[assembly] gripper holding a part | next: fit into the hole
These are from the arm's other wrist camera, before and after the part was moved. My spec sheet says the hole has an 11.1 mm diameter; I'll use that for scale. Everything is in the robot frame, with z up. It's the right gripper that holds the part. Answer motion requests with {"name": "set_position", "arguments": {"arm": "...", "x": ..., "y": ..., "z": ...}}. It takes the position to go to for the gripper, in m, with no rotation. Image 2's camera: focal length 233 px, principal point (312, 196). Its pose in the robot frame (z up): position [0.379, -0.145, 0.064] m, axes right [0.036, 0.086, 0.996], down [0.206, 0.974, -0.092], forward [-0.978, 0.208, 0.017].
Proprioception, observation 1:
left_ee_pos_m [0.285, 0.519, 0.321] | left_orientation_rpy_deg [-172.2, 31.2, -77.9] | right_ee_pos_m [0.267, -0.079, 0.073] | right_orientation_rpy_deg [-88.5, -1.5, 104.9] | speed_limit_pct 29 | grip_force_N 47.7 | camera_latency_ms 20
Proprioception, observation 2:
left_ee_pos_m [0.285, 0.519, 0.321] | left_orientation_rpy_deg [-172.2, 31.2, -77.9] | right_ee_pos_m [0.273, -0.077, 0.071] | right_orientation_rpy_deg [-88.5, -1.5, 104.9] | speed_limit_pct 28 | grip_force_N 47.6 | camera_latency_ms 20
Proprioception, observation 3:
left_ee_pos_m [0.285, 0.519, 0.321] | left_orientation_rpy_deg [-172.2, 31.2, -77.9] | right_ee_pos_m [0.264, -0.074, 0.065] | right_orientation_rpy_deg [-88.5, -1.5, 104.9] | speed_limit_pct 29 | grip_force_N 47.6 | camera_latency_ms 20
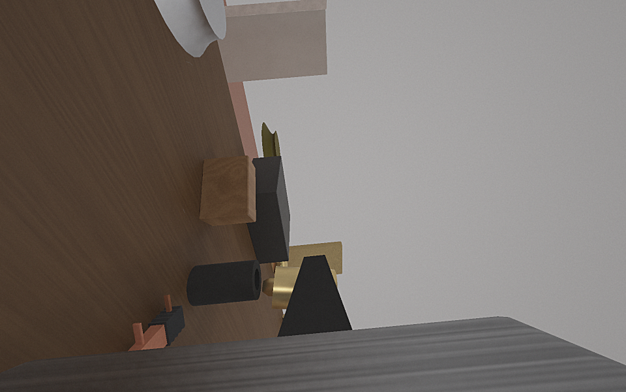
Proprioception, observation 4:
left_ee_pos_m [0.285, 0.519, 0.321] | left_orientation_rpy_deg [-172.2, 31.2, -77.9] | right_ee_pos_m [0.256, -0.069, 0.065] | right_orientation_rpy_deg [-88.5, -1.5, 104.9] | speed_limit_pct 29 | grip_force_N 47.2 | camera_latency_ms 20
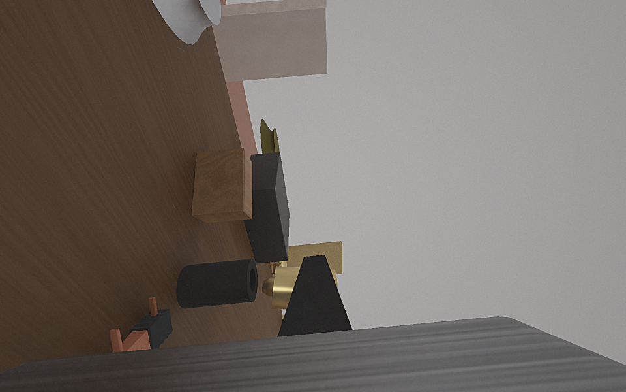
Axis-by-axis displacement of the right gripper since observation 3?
[-0.008, 0.005, 0.000]
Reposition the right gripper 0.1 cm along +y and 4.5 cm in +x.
{"name": "set_position", "arguments": {"arm": "right", "x": 0.301, "y": -0.068, "z": 0.065}}
